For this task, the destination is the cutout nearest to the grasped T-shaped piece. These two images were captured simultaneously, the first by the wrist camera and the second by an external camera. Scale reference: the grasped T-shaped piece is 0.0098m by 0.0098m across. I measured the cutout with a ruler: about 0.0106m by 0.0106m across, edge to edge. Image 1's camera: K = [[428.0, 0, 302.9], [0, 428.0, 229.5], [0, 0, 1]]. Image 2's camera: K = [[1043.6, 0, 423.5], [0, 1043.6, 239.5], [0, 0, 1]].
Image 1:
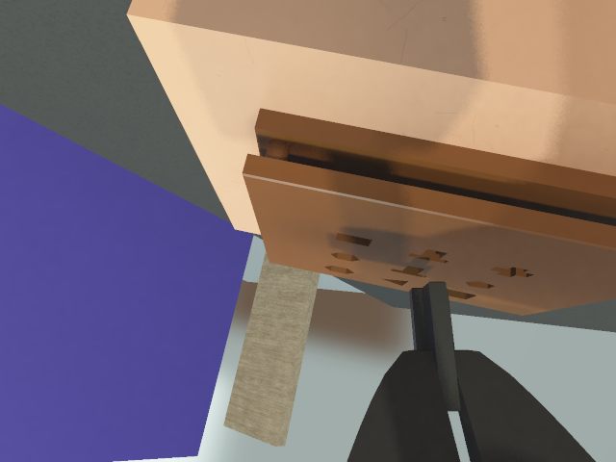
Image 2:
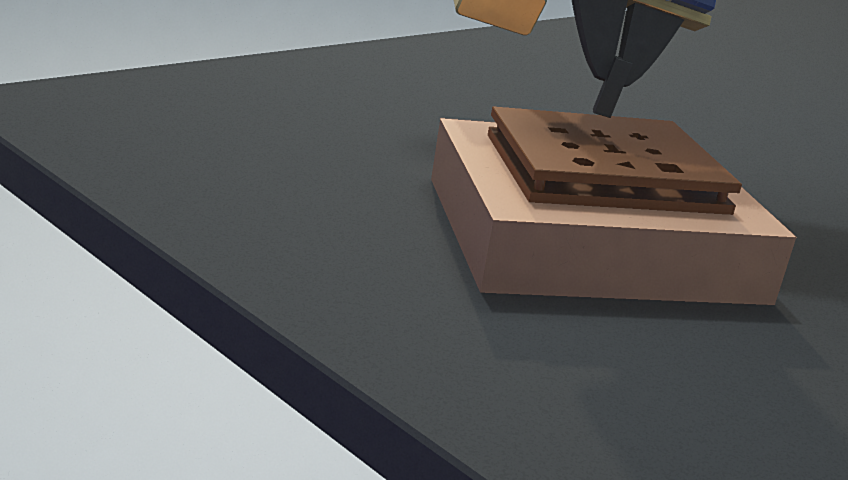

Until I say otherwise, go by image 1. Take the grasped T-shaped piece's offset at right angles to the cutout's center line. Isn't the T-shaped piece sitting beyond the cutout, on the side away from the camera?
No

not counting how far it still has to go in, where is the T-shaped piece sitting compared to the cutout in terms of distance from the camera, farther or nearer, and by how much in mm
nearer, 4.7 mm

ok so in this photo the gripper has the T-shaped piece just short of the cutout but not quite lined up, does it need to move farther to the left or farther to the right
farther to the left

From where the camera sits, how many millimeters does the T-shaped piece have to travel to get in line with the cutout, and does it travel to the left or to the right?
0.9 mm, to the left

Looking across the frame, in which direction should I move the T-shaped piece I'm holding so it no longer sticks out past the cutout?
To the left.

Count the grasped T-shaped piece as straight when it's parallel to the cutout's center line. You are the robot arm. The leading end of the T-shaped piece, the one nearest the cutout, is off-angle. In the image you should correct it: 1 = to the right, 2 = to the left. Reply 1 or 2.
1
